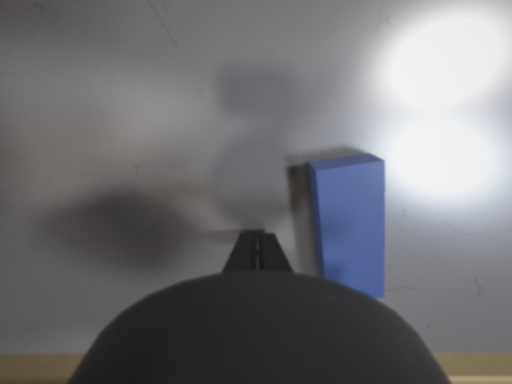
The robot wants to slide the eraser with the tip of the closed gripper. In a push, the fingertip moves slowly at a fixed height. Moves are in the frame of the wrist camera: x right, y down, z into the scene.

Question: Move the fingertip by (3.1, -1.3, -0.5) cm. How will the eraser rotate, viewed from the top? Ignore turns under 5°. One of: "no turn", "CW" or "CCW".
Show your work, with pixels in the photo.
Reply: The push goes from (257, 242) to (335, 211).
In the photo, it goes mostly right.
The center of mass is at (347, 231).
The push's line passes above the center of mass.
Pushing right, above the center of mass, turns it clockwise.
Answer: CW
